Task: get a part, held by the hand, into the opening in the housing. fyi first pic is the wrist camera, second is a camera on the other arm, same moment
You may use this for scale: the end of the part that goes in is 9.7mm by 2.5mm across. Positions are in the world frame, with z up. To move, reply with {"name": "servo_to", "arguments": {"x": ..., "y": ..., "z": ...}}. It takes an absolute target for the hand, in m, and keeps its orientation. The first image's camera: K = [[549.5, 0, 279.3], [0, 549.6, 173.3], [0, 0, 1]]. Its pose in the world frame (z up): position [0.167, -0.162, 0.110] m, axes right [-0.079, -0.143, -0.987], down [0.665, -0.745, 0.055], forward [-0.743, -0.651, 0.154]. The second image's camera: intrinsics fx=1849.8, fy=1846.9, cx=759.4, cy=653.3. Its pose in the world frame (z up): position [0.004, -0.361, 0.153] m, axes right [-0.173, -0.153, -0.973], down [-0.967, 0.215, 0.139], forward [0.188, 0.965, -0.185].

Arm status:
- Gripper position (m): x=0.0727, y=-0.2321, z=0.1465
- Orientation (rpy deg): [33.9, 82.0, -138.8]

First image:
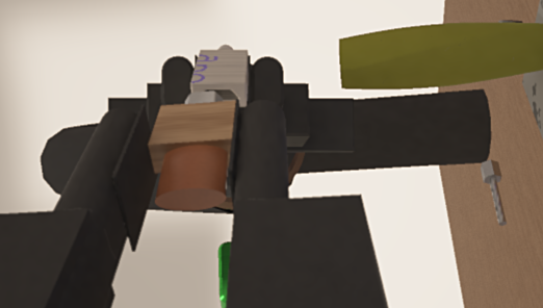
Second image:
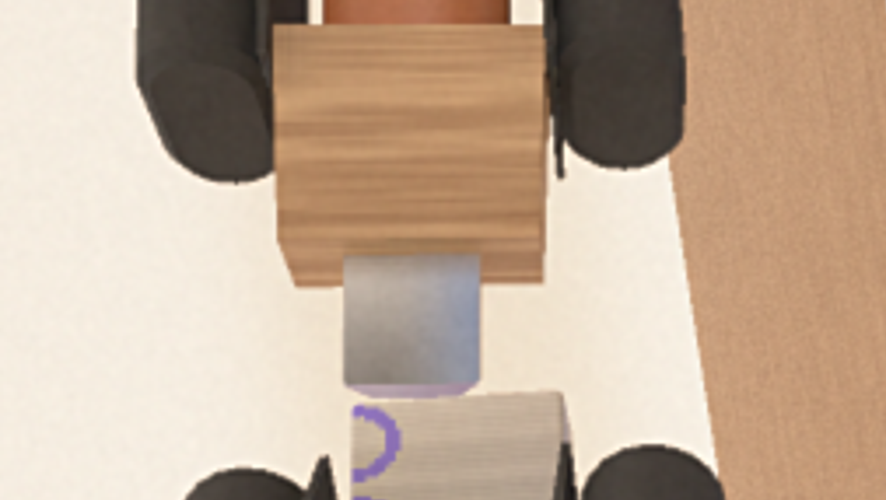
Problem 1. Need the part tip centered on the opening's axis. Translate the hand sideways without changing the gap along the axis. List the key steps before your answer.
Now at x=0.0727, y=-0.2321, z=0.1465
Move by x=-0.0002, y=-0.0018, z=-0.0034
x: 0.0727 - 0.0002 = 0.0725
y: -0.2321 - 0.0018 = -0.2339
z: 0.1465 - 0.0034 = 0.1431
Answer: {"name": "servo_to", "arguments": {"x": 0.0725, "y": -0.2339, "z": 0.1431}}
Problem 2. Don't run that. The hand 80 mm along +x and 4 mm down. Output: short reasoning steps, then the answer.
Now at x=0.0727, y=-0.2321, z=0.1465
Move by x=0.0800, y=0.0000, z=-0.0040
x: 0.0727 + 0.0800 = 0.1527
y: -0.2321 + 0.0000 = -0.2321
z: 0.1465 - 0.0040 = 0.1425
Answer: {"name": "servo_to", "arguments": {"x": 0.1527, "y": -0.2321, "z": 0.1425}}
